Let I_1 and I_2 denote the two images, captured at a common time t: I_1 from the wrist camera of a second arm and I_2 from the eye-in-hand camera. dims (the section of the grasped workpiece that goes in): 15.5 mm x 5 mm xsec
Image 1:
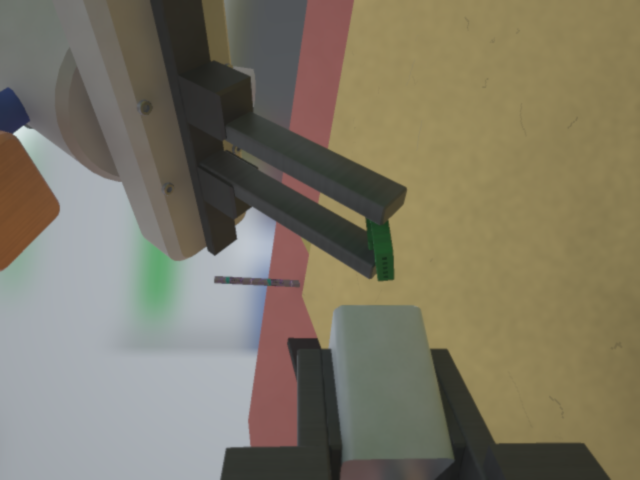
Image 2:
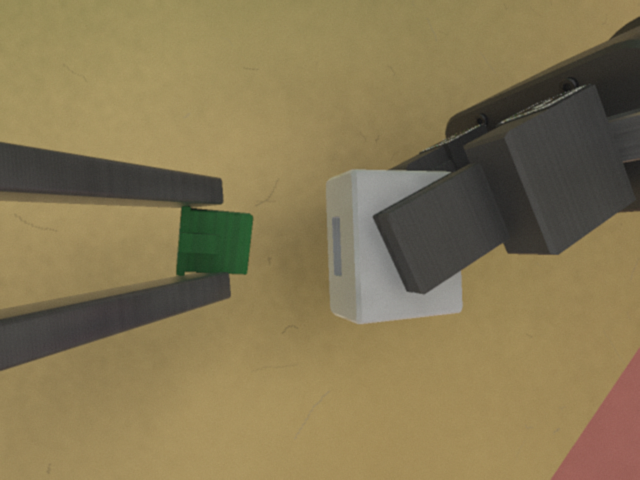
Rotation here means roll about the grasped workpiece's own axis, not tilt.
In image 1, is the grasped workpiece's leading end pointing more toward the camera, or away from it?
toward
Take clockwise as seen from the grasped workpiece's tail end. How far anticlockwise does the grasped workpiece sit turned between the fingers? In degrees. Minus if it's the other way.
-12
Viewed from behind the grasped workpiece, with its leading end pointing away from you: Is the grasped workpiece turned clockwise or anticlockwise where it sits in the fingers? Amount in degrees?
12 degrees clockwise
